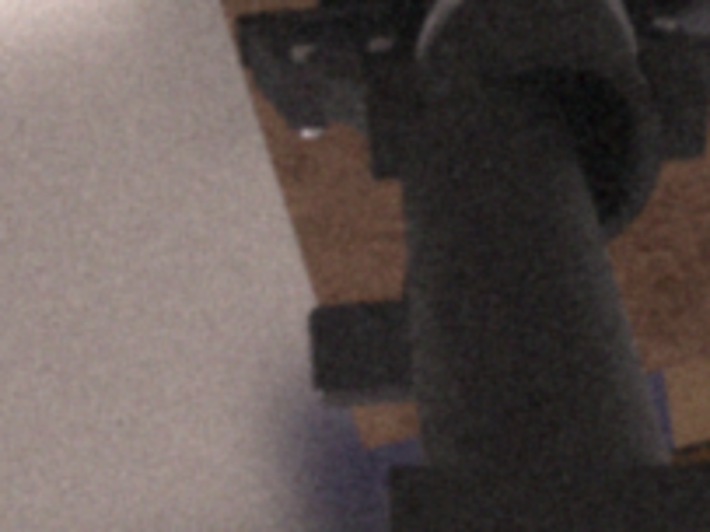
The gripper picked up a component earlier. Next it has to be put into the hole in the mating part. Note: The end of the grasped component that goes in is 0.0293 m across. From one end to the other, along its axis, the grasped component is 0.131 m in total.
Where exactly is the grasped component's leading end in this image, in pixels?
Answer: [486, 166]

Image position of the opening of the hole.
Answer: [548, 162]

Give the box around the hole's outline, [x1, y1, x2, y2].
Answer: [455, 66, 643, 248]

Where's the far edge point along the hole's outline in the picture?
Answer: [565, 244]

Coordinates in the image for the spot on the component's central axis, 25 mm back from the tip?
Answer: [499, 237]

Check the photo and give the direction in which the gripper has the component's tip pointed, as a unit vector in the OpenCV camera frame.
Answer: [-0.01, -0.68, 0.73]

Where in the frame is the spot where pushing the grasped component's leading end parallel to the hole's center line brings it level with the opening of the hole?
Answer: [486, 164]

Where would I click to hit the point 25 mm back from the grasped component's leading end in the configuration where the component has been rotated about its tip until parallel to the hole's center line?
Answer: [499, 237]

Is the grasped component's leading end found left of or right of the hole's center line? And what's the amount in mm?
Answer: 10.1 mm left

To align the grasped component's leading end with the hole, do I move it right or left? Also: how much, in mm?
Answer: 10.1 mm right
